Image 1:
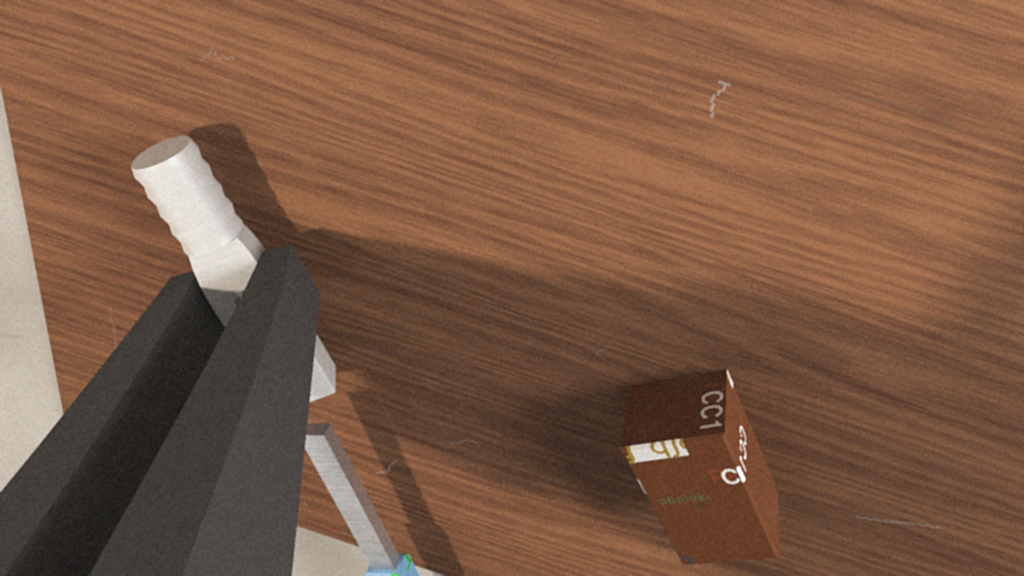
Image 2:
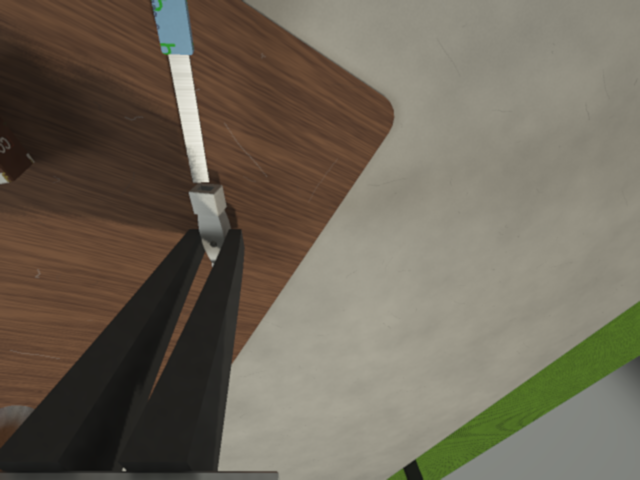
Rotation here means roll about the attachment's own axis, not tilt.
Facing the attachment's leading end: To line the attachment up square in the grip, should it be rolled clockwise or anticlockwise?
anticlockwise
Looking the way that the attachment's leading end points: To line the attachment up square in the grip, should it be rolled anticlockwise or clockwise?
clockwise
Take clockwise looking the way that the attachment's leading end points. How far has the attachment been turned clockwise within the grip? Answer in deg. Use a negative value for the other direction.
-11
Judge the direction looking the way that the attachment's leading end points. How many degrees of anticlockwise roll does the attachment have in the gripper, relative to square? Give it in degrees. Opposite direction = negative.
11
